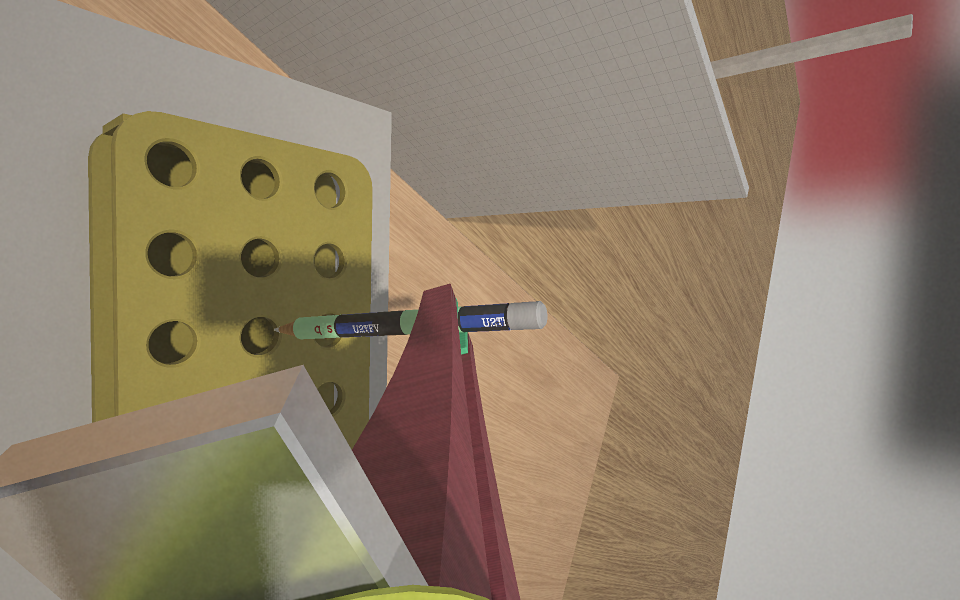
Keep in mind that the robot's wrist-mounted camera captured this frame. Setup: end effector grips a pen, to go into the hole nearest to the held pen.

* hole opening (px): [261, 336]
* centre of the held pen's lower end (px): [274, 329]
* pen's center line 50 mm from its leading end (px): [375, 324]
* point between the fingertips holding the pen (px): [449, 316]
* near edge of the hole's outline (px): [242, 332]
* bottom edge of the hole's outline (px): [256, 355]
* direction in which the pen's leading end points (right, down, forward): [-0.90, 0.07, 0.43]
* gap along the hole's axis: 9.4 mm
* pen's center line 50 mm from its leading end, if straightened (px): [347, 344]
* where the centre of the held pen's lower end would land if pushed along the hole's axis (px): [263, 327]

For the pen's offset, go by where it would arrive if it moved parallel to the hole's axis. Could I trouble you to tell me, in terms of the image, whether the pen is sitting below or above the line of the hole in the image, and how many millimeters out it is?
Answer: Above, 3.6 mm

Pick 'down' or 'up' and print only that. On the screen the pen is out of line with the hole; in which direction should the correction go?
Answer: down

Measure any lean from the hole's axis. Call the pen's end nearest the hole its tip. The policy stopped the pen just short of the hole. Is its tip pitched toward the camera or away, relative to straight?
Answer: Its tip is pitched toward the camera.
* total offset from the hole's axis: 3.6 mm
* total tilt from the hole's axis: 16 degrees
